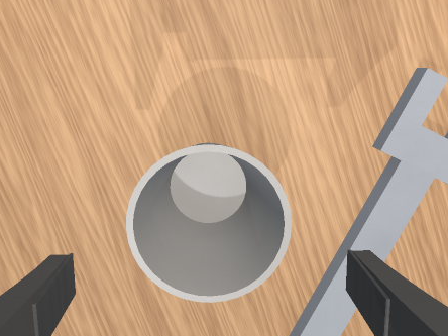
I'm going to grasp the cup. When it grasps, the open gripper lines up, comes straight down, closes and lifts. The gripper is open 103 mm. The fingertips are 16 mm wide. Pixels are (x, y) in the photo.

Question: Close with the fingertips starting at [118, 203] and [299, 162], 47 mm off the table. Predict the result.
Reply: It's held firmly, and lifts cleanly.
